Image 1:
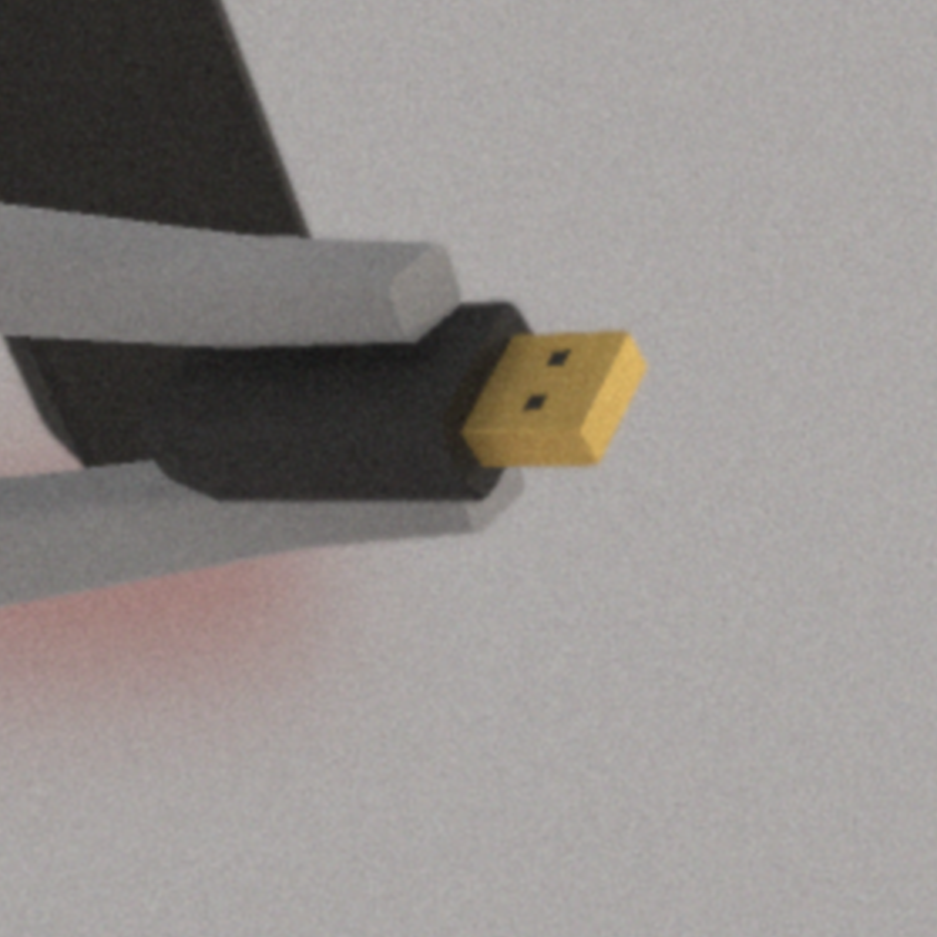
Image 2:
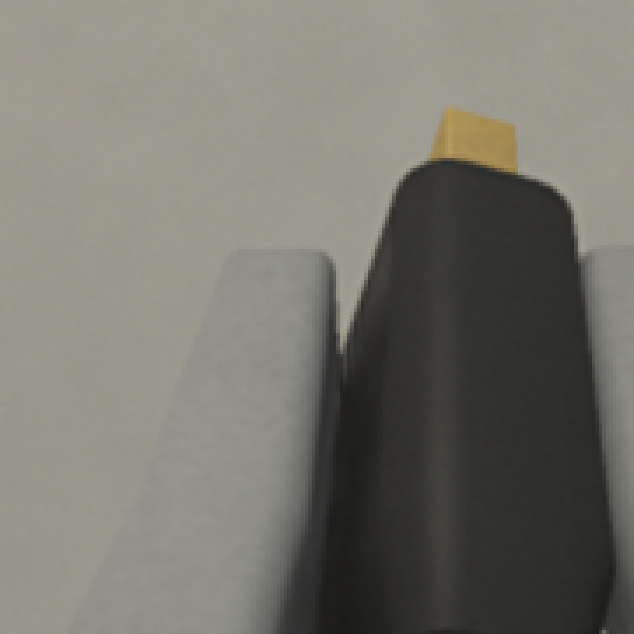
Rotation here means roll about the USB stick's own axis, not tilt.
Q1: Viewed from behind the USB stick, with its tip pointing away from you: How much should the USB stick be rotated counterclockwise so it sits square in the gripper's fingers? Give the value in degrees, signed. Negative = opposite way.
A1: 18

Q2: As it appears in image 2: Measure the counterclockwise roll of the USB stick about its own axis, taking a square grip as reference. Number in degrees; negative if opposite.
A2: -18

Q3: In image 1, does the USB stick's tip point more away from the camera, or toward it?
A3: toward

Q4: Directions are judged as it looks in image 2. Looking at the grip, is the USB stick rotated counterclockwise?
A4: no

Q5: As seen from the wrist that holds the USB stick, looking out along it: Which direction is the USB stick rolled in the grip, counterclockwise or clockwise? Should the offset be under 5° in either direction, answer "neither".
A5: clockwise
